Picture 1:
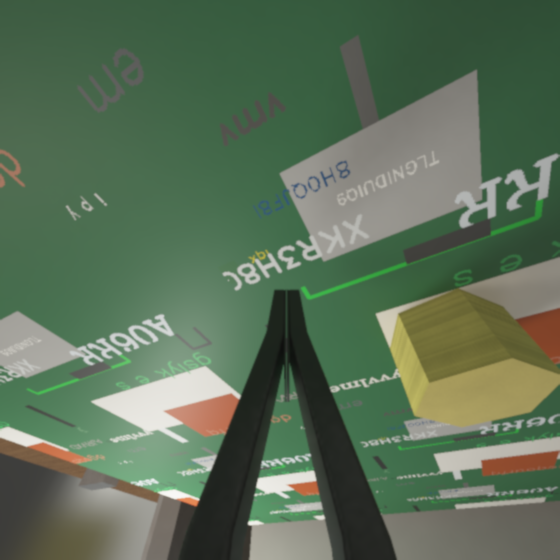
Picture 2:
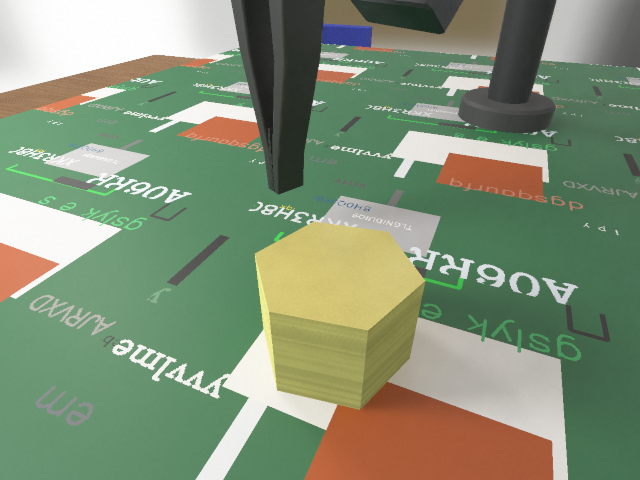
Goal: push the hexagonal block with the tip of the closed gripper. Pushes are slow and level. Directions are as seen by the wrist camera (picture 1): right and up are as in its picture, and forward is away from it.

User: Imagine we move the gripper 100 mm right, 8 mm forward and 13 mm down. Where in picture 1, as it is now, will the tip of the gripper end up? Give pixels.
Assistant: [501, 332]

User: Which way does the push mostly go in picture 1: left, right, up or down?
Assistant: right

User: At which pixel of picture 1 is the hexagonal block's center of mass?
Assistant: [460, 359]

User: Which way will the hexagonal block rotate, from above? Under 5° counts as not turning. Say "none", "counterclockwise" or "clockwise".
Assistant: clockwise
